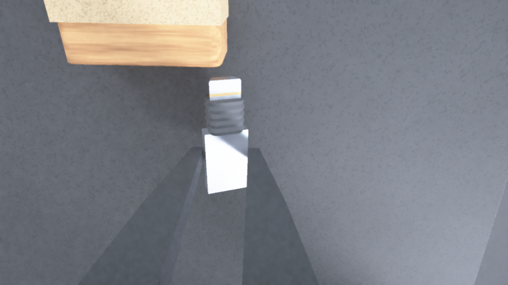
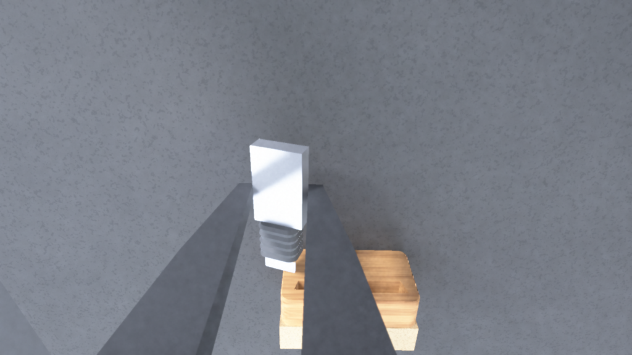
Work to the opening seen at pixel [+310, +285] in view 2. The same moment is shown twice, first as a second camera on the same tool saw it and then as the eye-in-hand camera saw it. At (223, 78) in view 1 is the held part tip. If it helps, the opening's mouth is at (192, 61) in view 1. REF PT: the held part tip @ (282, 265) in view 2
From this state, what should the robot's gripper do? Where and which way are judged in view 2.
Roll the held part 18.9° counterclockwise, as seen from its rear end. Shift the held part 15.8 mm right and 5.4 mm towards the camera. Then guide it straight in.
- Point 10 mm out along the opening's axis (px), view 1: (193, 79)
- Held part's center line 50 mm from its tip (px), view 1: (225, 155)
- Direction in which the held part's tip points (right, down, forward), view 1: [0.02, -0.88, -0.47]
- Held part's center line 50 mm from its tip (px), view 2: (280, 189)
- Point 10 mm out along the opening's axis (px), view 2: (310, 271)
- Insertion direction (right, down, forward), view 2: [-0.02, 0.88, 0.47]
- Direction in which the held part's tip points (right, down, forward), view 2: [-0.02, 0.88, 0.47]
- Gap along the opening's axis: 10.1 mm
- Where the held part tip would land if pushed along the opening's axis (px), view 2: (282, 279)
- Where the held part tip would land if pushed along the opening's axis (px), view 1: (223, 60)

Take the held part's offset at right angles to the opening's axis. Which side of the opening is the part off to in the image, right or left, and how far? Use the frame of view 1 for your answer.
Right, 16.6 mm

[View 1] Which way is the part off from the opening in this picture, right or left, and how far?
Right, 16.6 mm
